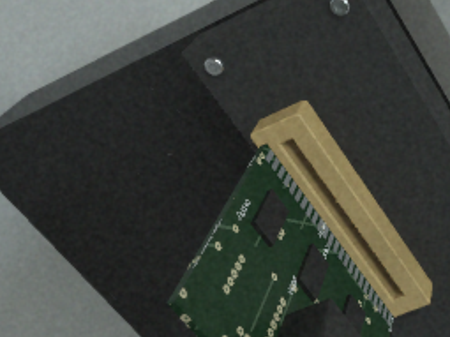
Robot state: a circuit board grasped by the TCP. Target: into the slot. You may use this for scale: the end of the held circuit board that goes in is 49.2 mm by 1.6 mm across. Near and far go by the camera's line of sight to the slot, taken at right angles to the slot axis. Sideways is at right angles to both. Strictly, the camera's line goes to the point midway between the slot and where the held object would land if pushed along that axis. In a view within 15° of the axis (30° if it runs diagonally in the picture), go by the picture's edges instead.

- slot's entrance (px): (345, 225)

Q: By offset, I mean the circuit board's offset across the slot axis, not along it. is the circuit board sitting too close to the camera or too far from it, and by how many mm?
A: too close to the camera, 12 mm
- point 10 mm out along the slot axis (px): (337, 251)
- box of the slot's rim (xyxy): [280, 140, 403, 300]
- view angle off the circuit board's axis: 39 degrees
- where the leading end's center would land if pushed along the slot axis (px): (349, 184)
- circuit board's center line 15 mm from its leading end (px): (314, 283)
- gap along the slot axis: 20 mm
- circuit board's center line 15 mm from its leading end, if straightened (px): (314, 283)
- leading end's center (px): (331, 236)
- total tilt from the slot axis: 0 degrees
